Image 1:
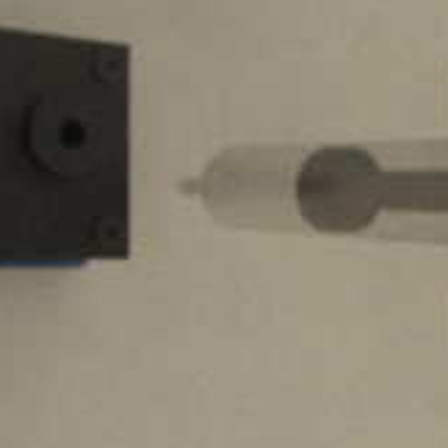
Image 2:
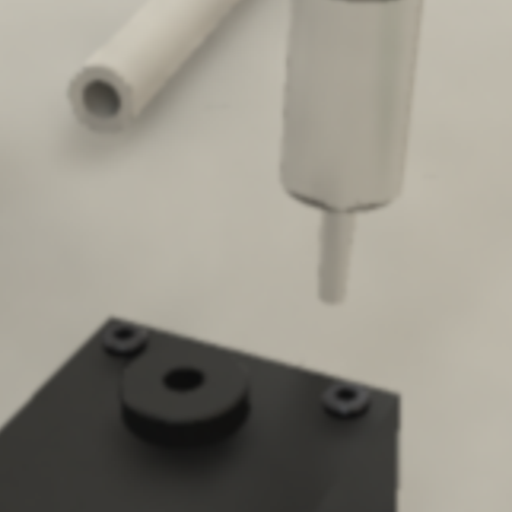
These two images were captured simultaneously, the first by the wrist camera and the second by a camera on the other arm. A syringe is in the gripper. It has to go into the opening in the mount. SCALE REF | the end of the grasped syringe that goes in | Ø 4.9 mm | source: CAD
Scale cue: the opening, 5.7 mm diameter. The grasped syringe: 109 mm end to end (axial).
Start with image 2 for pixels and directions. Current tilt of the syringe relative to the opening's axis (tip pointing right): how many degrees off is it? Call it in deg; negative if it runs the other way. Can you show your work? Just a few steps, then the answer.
Tip at (331, 296)
30 mm back along its center line: (348, 100)
If it were straight, that would be at (330, 99)
The difference has a component of 17.6 px right
At about 7.8 px/mm, that's 17.6 / 7.8 = 2.3 mm
Its rear end leans asin(2.3 / 30) = 4° that way, so its tip points left
Answer: -4
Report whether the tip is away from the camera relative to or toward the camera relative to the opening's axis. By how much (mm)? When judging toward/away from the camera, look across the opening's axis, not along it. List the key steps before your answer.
Image 2: tip at (331, 296), opening at (183, 379)
Image 1: tip at (186, 186), opening at (72, 133)
Let g be the gap along the axis, d the offset away from image 2's camera, and s the offset to the right in image 2
s ≈ 20.3 mm
In image 2 it looks 10.1 mm out along the axis: 0.81 g + 0.58 d - 0.03 s = 10.1
In image 1 it looks 19.7 mm out along the axis: 0.42 g + 0.89 d + 0.17 s = 19.7
Solving: g = 0.2 mm, d = 18.2 mm
Answer: 18.2 mm away
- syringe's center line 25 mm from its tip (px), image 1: (256, 188)
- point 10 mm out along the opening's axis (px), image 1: (94, 128)
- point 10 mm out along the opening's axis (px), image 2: (179, 315)
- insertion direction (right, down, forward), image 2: [0.02, 0.76, 0.64]
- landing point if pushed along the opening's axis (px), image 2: (331, 298)
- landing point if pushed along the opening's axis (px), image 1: (185, 186)
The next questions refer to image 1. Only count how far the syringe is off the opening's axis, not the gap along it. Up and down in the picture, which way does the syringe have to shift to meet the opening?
Up
